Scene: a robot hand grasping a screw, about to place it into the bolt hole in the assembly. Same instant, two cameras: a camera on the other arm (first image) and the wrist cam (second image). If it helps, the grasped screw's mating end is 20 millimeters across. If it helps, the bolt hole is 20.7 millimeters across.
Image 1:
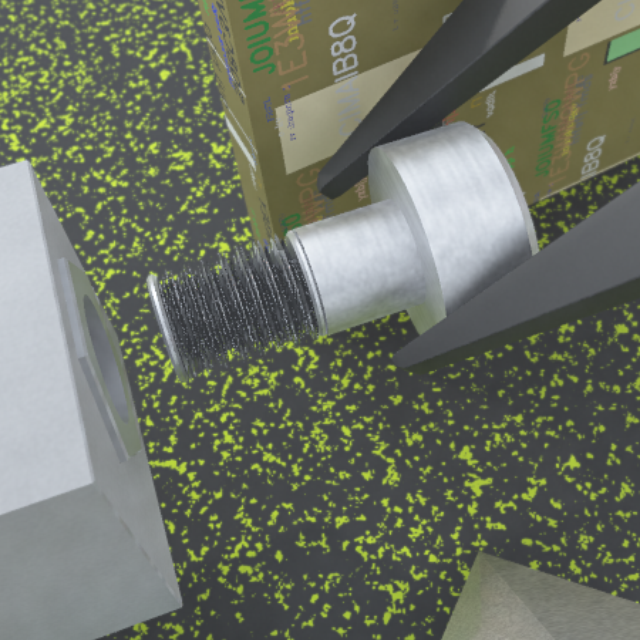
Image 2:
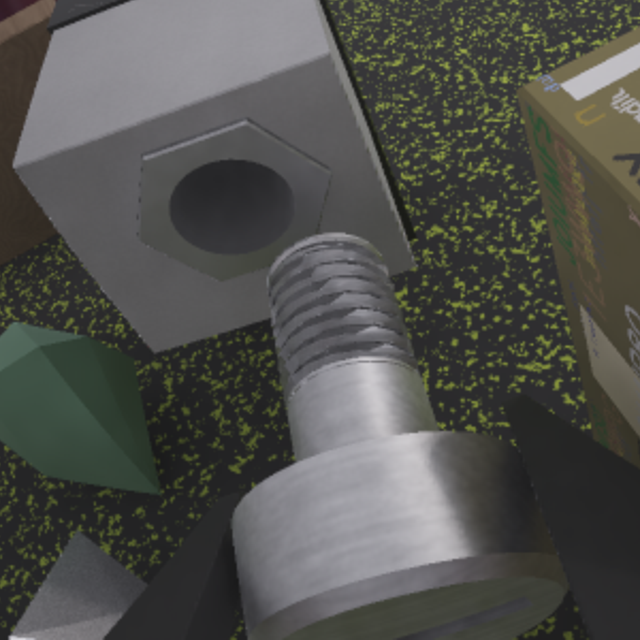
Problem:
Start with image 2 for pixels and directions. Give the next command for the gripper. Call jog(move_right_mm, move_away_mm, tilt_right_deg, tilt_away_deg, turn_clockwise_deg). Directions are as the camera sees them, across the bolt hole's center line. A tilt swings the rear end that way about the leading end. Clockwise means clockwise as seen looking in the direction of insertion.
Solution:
jog(-13.3, -9.3, 0, 0, 0)
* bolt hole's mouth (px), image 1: [106, 359]
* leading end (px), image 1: [163, 329]
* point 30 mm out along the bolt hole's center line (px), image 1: [294, 297]
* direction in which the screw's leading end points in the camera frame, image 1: [-0.94, 0.31, -0.14]
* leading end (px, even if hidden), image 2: [325, 274]
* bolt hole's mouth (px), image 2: [232, 209]
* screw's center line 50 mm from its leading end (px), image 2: [396, 553]
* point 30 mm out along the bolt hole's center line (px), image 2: [247, 353]
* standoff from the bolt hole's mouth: 8 mm
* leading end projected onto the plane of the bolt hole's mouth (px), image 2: [317, 239]
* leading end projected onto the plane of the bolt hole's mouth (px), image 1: [114, 345]
